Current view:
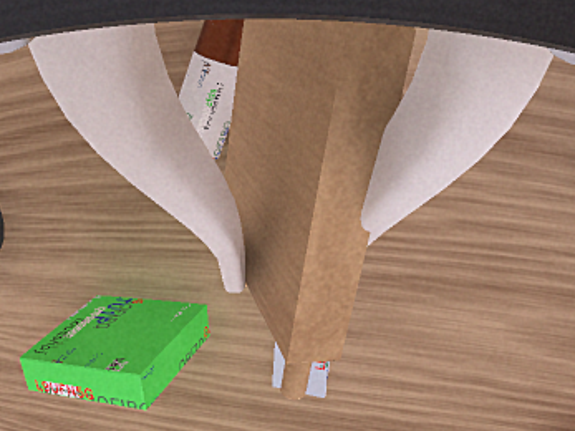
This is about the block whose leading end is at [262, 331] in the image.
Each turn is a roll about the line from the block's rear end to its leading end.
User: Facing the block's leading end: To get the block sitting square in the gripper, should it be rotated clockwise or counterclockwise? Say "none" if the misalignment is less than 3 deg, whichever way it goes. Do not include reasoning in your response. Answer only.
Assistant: Counterclockwise
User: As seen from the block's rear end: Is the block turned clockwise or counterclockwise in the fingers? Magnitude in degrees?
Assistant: 18 deg counterclockwise
